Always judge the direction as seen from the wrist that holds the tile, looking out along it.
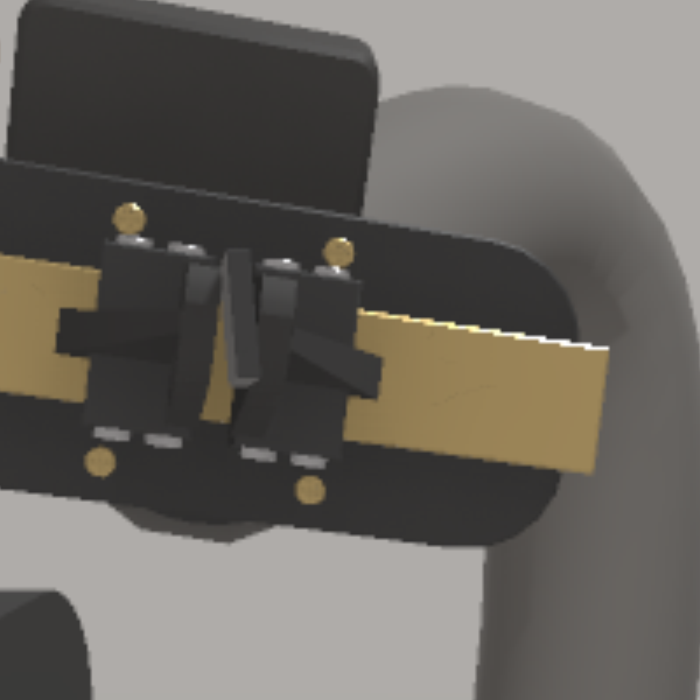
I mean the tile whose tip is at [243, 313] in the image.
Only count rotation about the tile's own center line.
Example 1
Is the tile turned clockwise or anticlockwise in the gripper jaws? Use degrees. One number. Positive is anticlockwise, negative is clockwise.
-12

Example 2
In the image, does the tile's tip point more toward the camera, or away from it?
toward
